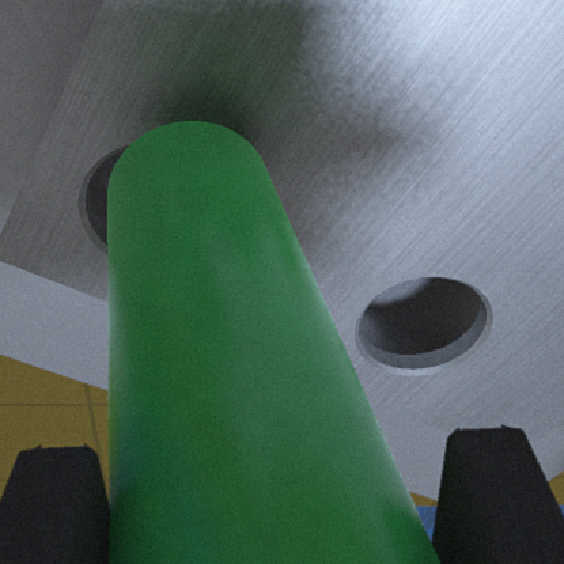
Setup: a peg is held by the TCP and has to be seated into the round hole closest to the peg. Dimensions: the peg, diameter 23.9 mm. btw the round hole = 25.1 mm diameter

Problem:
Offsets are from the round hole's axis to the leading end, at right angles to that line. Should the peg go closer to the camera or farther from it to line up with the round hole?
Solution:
Farther
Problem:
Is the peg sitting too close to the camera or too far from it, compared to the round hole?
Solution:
Too close
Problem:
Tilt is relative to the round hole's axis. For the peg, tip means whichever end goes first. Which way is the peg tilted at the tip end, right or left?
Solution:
Left
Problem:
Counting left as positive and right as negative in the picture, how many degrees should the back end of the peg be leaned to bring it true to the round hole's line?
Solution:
9°
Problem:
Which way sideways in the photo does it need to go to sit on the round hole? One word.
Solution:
left
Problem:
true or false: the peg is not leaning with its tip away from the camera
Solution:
false
